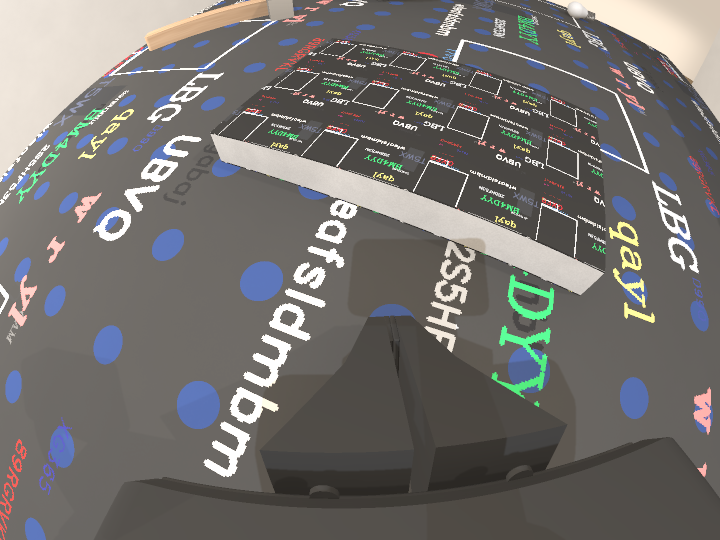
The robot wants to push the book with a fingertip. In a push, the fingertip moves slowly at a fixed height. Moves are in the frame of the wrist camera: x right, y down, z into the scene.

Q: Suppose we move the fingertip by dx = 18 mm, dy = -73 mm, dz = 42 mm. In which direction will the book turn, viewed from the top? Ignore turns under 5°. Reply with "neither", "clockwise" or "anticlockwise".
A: neither

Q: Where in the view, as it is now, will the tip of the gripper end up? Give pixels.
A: (417, 170)

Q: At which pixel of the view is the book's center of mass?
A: (430, 121)
